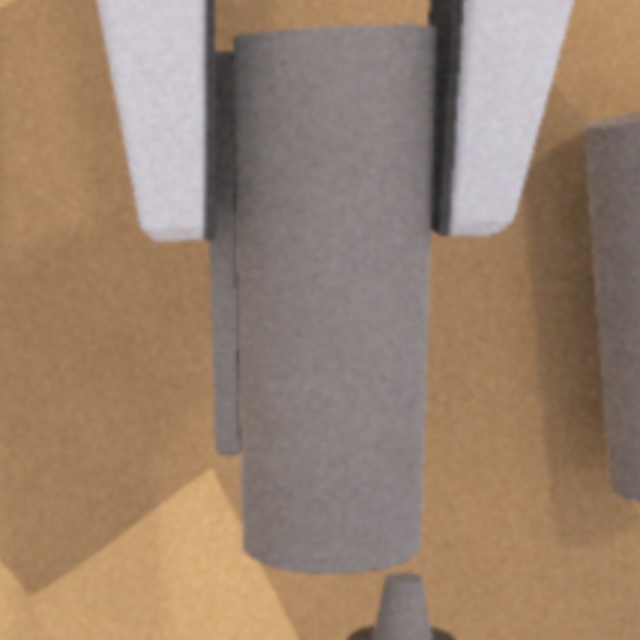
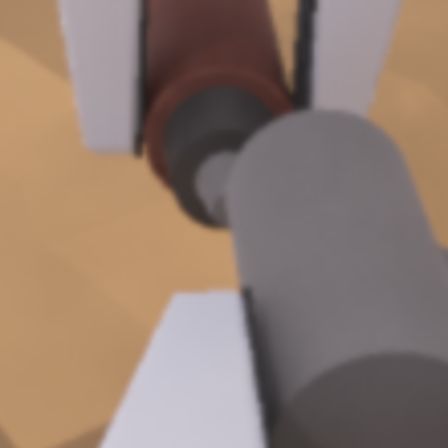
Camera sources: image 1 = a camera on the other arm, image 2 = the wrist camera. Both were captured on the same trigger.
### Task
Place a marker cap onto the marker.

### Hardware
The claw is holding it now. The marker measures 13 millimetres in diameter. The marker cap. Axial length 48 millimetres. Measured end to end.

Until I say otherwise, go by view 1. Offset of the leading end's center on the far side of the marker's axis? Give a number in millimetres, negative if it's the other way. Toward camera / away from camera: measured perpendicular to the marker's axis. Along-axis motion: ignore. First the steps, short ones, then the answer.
View 1: leading end at (331, 547), marker at (403, 578)
View 2: leading end at (317, 193), marker at (230, 210)
Let g be the gap along the axis, d the offset away from view 1's camera, and s the offset to the right in view 1
s ≈ -7.5 mm
In view 1 it looks 2.9 mm out along the axis: 0.95 g + 0.3 d + 0.01 s = 2.9
In view 2 it looks -0.5 mm out along the axis: 0.44 g + 0.86 d - 0.25 s = -0.5
Solving: g = 4.8 mm, d = -5.2 mm
=> -5.2
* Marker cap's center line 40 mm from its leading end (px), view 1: (333, 126)
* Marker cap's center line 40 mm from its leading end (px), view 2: (373, 403)
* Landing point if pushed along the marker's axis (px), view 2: (313, 173)
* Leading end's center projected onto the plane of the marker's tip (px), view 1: (330, 591)
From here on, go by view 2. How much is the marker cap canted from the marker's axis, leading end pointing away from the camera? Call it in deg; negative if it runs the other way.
+1
